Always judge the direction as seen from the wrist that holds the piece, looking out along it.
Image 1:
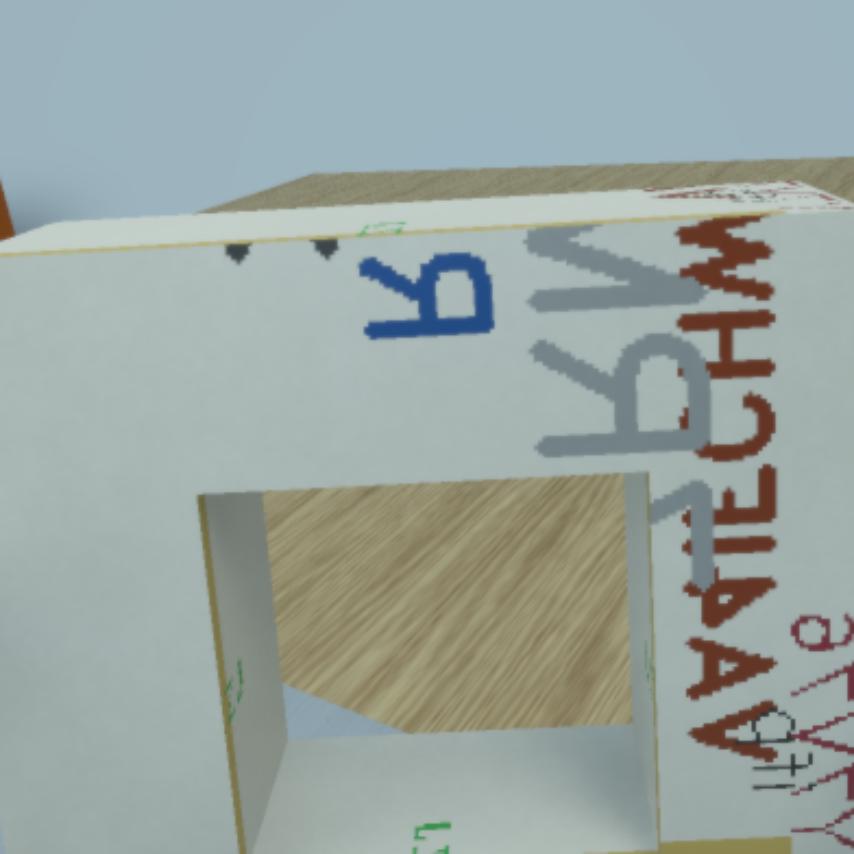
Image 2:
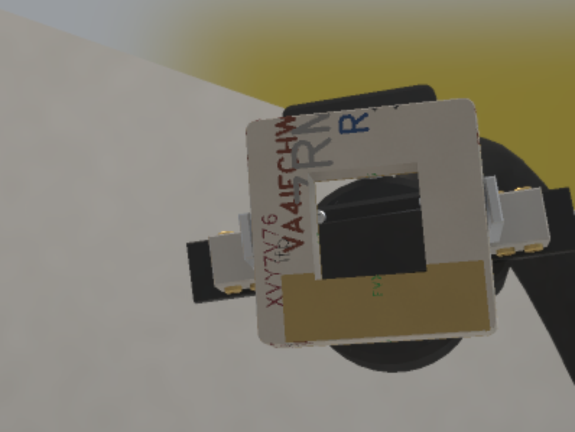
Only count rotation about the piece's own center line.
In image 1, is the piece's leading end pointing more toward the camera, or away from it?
away

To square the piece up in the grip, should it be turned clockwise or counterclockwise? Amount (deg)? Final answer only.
clockwise, 4 degrees
